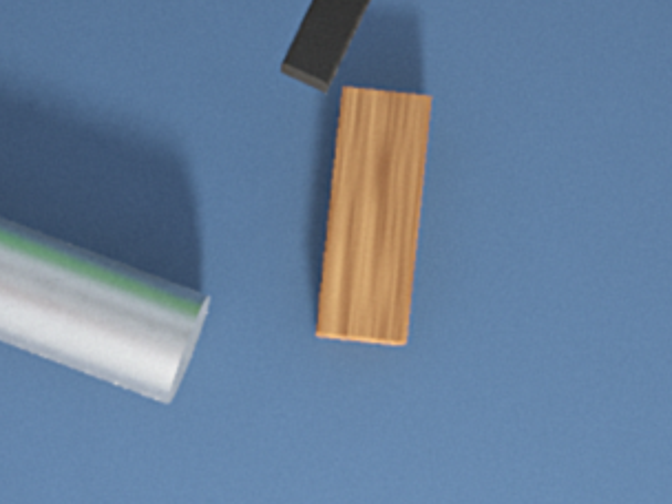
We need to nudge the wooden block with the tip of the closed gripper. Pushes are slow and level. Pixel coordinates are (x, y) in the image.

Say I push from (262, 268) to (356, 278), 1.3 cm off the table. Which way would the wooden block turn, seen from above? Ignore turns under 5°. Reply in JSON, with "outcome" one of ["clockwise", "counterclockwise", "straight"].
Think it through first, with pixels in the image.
In the image, it goes mostly right.
The center of mass is at (372, 217).
The push's line passes below the center of mass.
Pushing right, below the center of mass, turns it counterclockwise.
Answer: {"outcome": "counterclockwise"}
